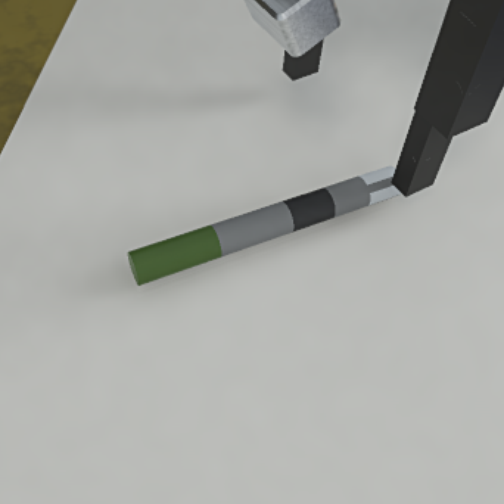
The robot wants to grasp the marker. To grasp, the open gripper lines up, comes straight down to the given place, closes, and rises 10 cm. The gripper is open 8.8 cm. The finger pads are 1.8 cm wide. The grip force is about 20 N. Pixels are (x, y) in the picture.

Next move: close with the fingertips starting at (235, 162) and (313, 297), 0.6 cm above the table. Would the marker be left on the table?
No.
